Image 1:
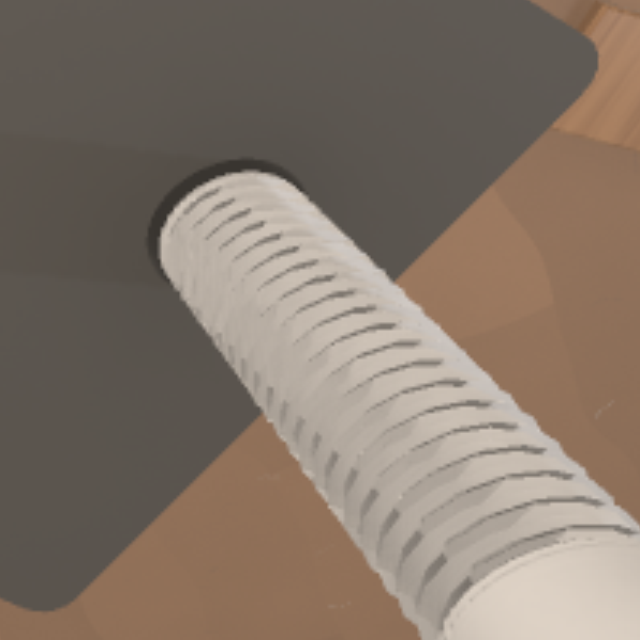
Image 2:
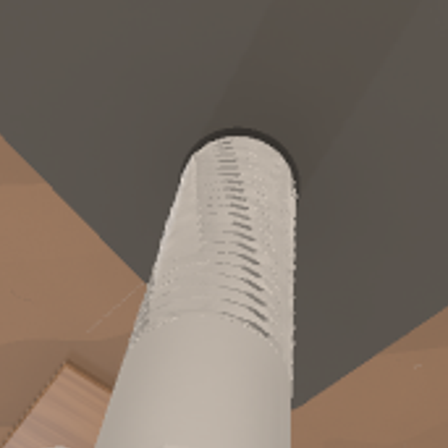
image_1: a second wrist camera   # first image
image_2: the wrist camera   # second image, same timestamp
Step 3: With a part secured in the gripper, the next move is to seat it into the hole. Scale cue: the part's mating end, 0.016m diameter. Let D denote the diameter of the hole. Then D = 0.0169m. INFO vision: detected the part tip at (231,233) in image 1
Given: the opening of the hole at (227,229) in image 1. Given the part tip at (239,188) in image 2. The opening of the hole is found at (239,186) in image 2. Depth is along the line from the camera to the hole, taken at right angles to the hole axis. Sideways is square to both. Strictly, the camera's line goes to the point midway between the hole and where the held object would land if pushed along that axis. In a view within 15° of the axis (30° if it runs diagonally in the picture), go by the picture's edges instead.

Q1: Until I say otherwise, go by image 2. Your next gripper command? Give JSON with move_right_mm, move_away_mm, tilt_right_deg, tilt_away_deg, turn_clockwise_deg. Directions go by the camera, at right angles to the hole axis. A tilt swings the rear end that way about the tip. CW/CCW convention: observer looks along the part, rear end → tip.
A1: {"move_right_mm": 0.0, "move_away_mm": 0.0, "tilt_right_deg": 0, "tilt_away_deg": 0, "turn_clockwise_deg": 0}
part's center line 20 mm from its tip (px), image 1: (326,345)
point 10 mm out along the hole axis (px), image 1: (270,280)
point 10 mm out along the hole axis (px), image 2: (235,213)
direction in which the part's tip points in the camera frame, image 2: [0.00, -0.45, 0.89]
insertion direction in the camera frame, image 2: [0.00, -0.45, 0.89]
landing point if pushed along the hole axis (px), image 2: (239,186)
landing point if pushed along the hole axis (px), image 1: (227,229)
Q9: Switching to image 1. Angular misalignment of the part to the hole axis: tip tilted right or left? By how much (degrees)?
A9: 0°
